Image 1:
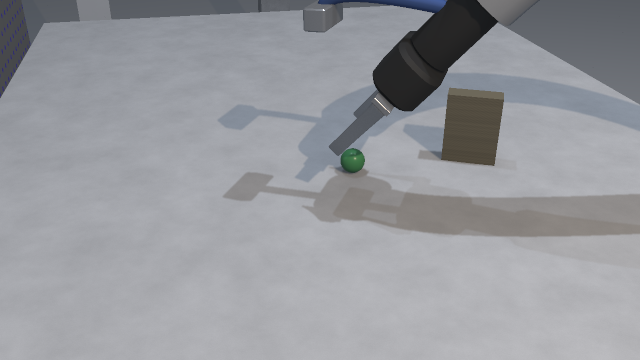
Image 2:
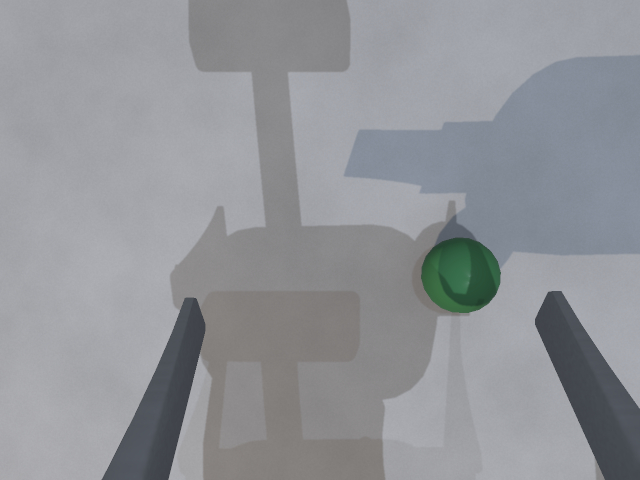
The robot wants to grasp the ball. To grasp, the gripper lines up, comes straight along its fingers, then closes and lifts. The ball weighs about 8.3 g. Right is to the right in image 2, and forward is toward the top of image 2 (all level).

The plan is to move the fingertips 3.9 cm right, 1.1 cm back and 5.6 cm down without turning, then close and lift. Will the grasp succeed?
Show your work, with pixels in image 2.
Open fingertips: (338, 310) and (572, 306)
Their height above the table: 1.2 cm
Way in: clear.
The fingers overlap it by 0.7 cm from their tips.
They meet a corner or a slope.
That's too steep for friction to hold.
Answer: No.
